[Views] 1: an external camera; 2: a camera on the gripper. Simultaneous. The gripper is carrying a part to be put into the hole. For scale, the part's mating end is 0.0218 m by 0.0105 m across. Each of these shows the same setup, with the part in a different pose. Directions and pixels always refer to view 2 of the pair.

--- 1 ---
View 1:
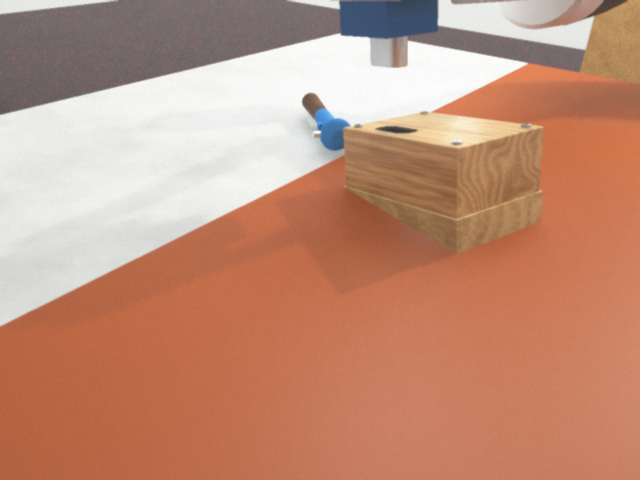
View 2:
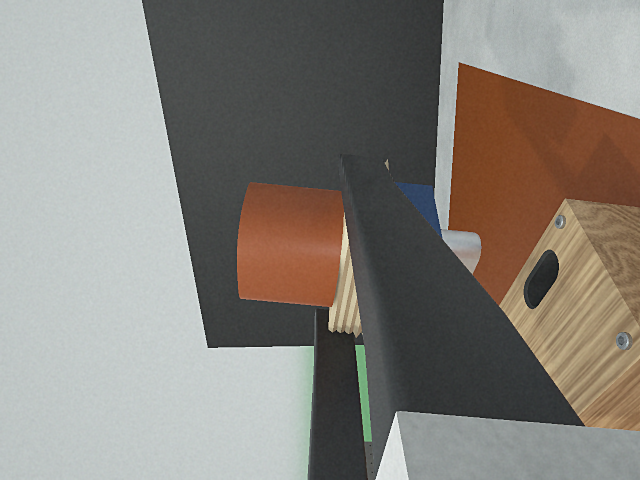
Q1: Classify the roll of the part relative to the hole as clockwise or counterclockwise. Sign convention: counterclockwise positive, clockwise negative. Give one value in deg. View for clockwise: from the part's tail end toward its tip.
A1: -1
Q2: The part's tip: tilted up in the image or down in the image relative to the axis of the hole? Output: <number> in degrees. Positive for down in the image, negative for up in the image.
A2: -1
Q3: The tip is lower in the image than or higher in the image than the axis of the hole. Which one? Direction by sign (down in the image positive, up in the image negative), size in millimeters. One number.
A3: -3
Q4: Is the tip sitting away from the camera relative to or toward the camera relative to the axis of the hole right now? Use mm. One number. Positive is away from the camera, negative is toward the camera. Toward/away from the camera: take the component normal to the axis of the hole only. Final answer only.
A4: -10
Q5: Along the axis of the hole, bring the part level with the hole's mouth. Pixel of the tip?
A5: [557, 271]
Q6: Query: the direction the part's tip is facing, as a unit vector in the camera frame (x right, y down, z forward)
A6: [1.00, 0.09, 0.02]

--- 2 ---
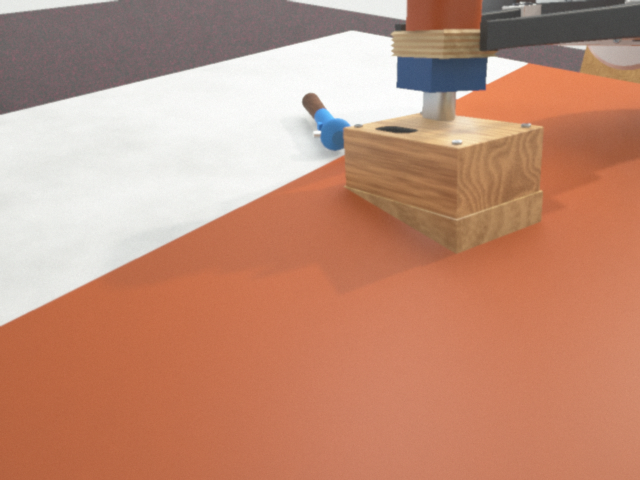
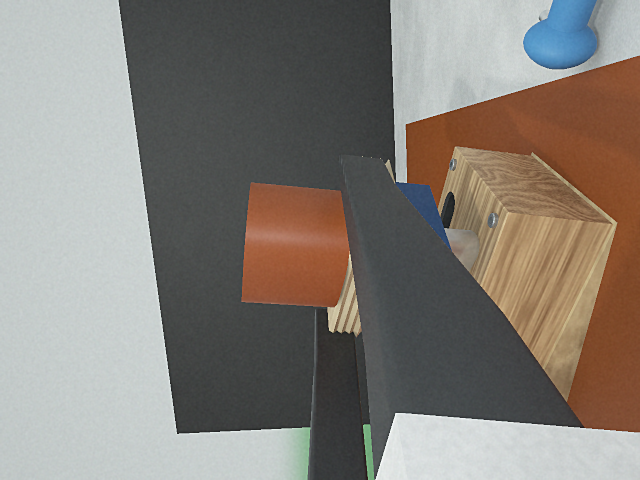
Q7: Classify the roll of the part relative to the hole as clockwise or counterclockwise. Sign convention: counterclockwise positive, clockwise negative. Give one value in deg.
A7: -14
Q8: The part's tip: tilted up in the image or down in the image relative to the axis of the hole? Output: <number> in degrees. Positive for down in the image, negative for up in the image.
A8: -2
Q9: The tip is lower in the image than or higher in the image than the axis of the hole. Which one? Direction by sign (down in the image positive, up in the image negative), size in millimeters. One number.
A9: 13
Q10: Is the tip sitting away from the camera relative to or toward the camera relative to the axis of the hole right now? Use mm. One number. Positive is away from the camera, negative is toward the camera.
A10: -27
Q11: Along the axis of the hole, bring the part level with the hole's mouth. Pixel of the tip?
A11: [467, 259]
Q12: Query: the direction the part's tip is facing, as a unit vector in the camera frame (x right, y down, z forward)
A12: [0.99, 0.08, 0.13]
